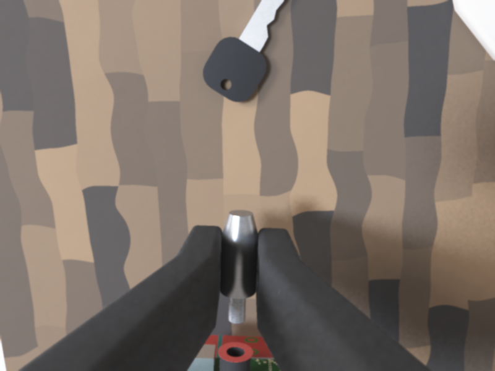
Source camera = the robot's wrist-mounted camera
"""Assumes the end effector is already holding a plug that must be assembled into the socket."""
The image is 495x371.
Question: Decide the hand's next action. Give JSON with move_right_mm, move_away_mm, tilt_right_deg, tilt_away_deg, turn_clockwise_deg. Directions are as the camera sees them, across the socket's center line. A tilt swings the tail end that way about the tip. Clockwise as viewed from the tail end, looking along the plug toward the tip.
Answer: {"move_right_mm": 0.0, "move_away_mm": -0.2, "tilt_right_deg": 0, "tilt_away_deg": 0, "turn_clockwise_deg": 0}
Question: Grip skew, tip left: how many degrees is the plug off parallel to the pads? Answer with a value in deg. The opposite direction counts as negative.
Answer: 0
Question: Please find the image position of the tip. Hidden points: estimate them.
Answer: (236, 321)
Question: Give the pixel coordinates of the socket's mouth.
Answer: (235, 351)
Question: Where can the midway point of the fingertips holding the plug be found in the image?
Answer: (239, 260)
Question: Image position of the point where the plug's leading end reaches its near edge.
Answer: (236, 324)
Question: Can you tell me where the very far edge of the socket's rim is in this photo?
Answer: (235, 346)
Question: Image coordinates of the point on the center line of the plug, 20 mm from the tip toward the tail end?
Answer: (238, 264)
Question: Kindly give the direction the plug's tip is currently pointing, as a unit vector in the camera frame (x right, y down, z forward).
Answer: [-0.04, 0.97, 0.23]
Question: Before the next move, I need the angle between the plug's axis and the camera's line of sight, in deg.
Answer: 61
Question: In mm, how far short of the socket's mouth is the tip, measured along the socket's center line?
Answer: 11.2 mm
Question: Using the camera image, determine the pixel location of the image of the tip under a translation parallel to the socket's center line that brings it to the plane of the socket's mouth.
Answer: (235, 351)
